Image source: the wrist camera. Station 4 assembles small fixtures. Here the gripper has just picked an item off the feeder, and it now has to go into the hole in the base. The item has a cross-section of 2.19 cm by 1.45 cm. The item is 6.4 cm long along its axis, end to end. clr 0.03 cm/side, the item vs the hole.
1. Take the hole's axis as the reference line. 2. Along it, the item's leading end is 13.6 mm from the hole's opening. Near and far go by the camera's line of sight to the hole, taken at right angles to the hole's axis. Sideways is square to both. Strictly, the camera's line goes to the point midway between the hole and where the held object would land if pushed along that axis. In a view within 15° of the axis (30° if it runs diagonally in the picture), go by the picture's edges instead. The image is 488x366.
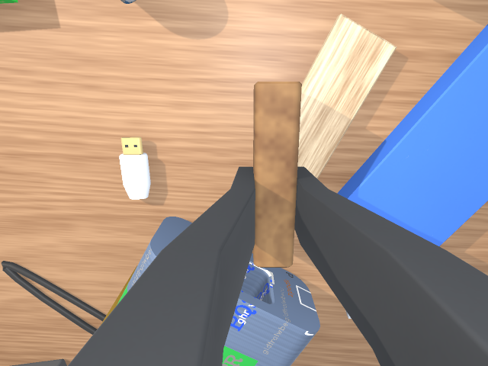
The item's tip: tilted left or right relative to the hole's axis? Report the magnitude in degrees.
28° right

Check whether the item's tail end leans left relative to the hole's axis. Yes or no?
yes
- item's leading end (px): [271, 253]
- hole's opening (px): [255, 279]
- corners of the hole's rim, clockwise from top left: [239, 256], [269, 271], [273, 305], [238, 288]
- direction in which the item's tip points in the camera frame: [0.00, 0.96, 0.29]
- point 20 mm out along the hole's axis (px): [281, 240]
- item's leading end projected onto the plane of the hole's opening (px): [254, 279]
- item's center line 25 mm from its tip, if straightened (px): [305, 201]
